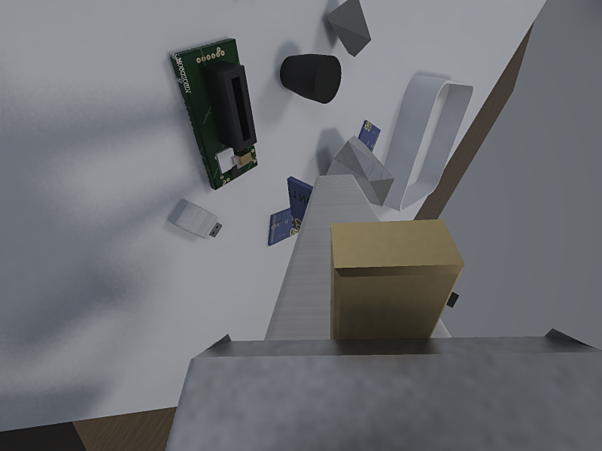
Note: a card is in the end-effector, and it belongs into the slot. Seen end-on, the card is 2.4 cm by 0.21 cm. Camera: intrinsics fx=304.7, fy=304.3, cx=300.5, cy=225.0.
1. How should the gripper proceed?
Move the card 2.58 cm up in the image and 0.86 cm toward the camera. Then push it straight in.

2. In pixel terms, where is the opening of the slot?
(241, 111)

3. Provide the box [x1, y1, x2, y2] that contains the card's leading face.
[286, 175, 295, 226]

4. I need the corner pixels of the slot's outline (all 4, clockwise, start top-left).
(231, 79), (239, 76), (250, 138), (244, 141)

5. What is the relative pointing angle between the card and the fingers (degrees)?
48°

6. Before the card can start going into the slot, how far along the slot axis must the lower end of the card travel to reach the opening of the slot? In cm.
3.43 cm

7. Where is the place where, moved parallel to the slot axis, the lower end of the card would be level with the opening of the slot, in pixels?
(235, 174)
